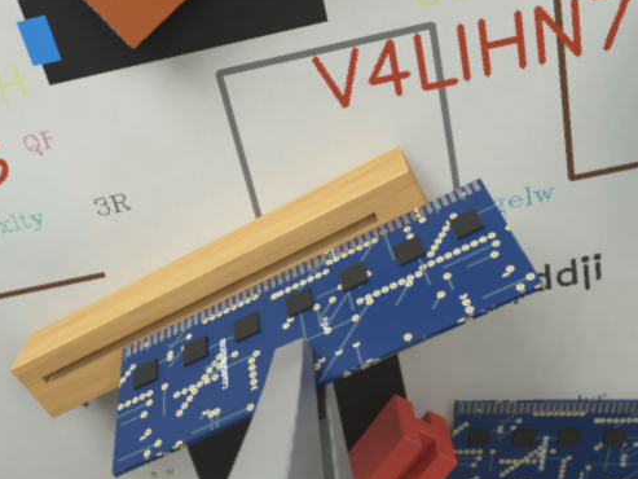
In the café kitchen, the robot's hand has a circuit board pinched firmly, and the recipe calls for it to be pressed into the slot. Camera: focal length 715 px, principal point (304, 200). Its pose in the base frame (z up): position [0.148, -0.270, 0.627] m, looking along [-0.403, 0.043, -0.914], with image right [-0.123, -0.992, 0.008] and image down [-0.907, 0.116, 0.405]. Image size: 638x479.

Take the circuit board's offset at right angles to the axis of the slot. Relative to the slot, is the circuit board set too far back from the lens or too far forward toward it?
Too far forward toward the lens, 14.8 mm.
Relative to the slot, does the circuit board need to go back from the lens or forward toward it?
Back from the lens, 14.8 mm.
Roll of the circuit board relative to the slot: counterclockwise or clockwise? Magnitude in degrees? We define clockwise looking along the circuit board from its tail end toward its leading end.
clockwise, 1°
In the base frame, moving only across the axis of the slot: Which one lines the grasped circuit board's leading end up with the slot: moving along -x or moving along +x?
-x
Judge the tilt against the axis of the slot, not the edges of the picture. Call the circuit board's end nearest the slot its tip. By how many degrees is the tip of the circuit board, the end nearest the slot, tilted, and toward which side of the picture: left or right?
9° to the left
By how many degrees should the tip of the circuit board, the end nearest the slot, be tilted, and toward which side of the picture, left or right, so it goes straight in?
9° to the right
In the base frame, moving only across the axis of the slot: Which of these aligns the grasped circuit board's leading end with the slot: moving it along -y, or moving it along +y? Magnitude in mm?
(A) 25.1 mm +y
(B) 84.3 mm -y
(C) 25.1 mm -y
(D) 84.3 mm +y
A
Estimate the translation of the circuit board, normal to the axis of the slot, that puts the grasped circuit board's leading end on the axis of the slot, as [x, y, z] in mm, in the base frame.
[-8.6, 25.1, 0.0]
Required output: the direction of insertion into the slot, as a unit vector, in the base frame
[0.00, 0.00, -1.00]
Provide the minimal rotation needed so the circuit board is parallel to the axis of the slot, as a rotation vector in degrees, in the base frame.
[-6, 13, 0]
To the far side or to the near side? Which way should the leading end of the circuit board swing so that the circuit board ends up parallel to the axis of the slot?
far side
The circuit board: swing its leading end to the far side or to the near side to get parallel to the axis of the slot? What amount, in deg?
far side, 11°
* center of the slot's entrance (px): (202, 303)
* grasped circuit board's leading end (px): (294, 268)
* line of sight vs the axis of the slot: 33°
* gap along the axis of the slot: 2.9 mm
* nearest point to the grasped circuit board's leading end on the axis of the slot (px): (200, 309)
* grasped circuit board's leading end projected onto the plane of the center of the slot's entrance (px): (294, 263)
